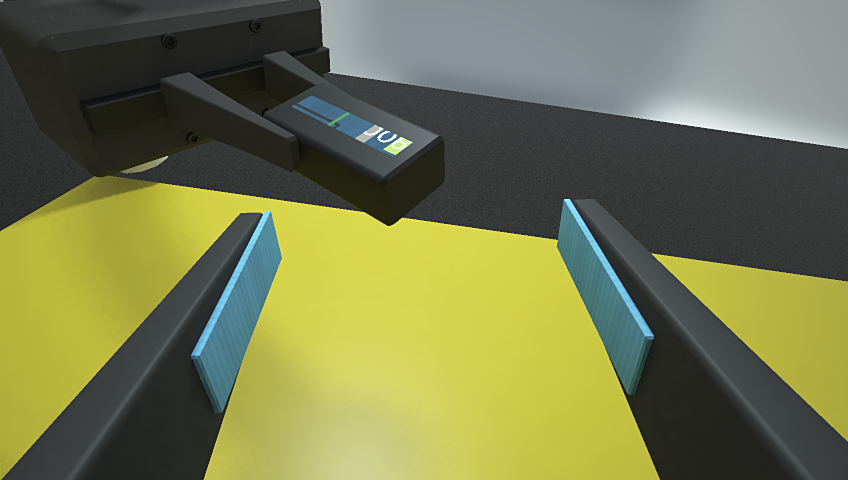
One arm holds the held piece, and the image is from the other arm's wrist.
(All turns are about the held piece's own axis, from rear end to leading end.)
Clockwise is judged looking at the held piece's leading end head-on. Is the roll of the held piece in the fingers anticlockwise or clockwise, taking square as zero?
anticlockwise
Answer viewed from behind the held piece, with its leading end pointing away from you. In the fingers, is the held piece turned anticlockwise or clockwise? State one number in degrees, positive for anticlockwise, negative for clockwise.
-11
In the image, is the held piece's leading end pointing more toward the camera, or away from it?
toward
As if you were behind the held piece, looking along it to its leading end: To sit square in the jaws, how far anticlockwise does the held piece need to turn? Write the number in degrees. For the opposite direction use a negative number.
11
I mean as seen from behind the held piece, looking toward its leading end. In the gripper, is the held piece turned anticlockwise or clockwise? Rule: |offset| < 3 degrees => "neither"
clockwise
